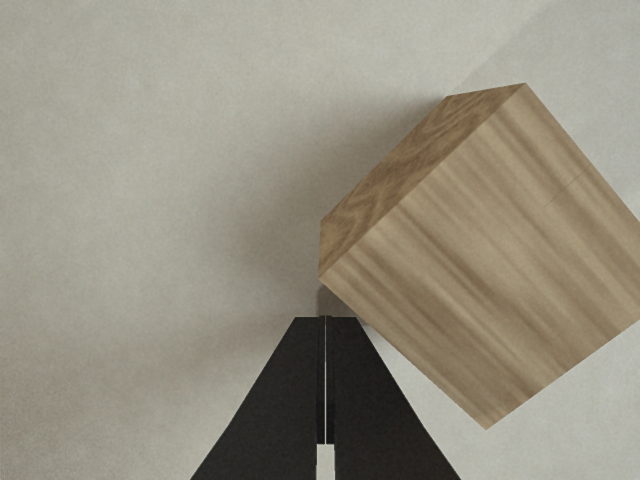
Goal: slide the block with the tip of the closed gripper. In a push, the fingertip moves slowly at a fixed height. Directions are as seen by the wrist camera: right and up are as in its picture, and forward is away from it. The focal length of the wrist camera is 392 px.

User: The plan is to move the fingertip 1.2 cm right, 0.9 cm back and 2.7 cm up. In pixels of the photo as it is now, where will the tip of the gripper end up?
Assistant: (369, 244)

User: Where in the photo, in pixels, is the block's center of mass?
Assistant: (464, 245)

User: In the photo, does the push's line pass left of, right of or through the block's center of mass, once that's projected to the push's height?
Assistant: Left of it

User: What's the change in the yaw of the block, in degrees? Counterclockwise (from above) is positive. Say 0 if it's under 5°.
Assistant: -14
